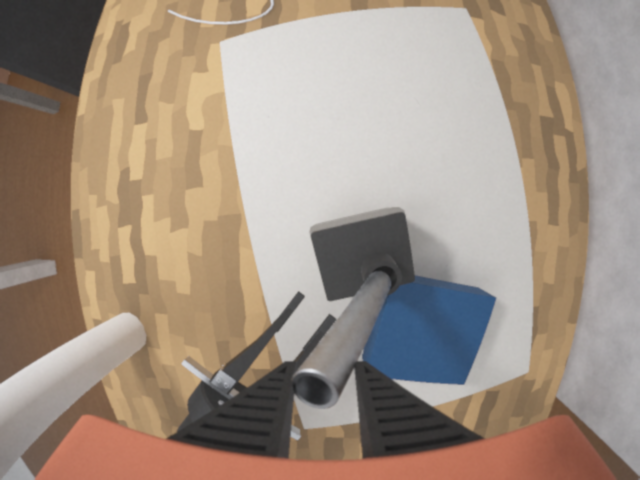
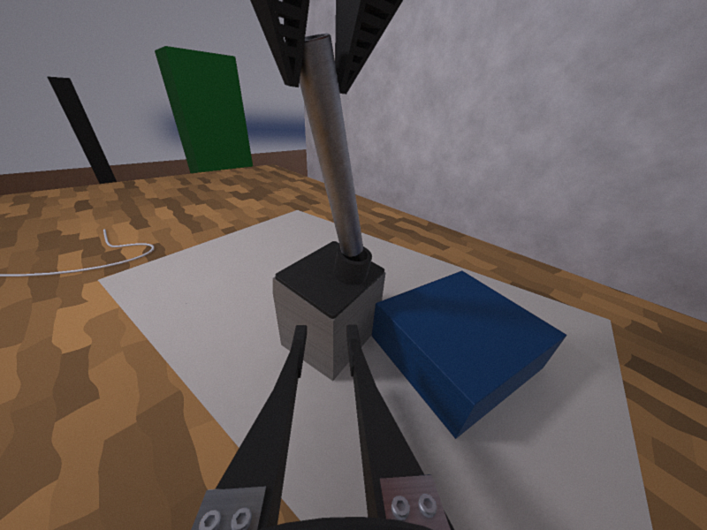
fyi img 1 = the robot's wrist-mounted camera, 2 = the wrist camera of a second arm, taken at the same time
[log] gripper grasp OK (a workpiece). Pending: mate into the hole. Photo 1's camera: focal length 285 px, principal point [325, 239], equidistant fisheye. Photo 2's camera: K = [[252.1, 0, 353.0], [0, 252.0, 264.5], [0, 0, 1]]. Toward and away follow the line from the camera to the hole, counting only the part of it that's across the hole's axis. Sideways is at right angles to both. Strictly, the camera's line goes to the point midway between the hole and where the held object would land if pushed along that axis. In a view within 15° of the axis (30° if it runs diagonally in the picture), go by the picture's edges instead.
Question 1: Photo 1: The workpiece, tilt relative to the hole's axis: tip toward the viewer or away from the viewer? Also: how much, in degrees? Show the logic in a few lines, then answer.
Tip at [378, 283]
50 mm back along its center line: [364, 308]
If it were straight, that would be at [393, 316]
The difference has a component of 16.3 px toward the viewer
At about 1.44 px/mm, that's 16.3 / 1.44 = 11.3 mm
Its rear end leans asin(11.3 / 50) = 13° that way, so its tip points away from the viewer
Answer: 13 degrees away

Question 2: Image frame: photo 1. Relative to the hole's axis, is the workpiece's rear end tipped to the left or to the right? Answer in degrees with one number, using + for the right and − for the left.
-16
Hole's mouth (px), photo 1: [383, 279]
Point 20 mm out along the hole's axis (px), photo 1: [388, 290]
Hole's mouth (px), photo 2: [354, 253]
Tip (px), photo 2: [352, 248]
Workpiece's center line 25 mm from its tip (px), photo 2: [347, 223]
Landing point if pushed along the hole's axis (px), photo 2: [350, 255]
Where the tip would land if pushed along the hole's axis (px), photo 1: [377, 279]

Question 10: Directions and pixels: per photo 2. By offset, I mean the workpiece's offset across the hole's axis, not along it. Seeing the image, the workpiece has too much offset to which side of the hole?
The left

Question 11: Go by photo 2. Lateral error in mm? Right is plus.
-3.0 mm

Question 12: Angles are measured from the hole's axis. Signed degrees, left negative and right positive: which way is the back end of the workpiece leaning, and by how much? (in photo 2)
-17°

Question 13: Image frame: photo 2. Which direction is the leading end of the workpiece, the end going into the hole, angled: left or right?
right
